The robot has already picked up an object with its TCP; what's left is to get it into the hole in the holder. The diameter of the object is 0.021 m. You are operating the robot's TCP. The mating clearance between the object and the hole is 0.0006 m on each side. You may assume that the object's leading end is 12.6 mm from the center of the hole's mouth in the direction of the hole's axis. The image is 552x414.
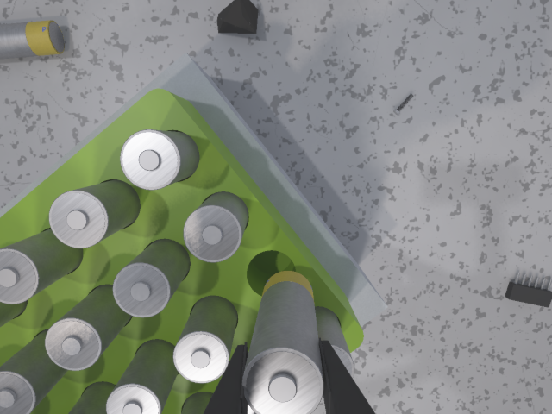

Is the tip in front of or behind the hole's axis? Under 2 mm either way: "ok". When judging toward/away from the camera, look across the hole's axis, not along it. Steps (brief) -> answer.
Tip at [288, 294], hole at [271, 274]
Gap along the axis ≈ 12.6 mm
Pushed straight in, it lands at [286, 284]
Its miss has a component of 10.9 px away from the viewer
Scale that way ≈ 2.14 px/mm
Offset = 10.9 / 2.14 = 5.1 mm
Answer: behind
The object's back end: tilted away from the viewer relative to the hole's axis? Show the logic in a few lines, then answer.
If it were straight, the object would be seen about 21° from end-on
It's seen about 19° from end-on
Its back end leans 21 - 19 = 2° toward the viewer, so its tip points away from the viewer
Answer: no
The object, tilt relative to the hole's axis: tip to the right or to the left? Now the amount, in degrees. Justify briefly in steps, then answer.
Tip at [288, 294]
50 mm back along its center line: [284, 350]
If it were straight, that would be at [294, 354]
The difference has a component of 9.2 px to the left
At about 3.3 px/mm, that's 9.2 / 3.3 = 2.8 mm
Its back end leans asin(2.8 / 50) = 3° that way, so its tip points to the right
Answer: right, 3°
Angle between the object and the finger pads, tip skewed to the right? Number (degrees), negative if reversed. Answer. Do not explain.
+3
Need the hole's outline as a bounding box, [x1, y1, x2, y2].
[246, 250, 296, 298]
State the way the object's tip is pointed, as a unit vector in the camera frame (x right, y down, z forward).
[0.05, -0.13, 0.99]
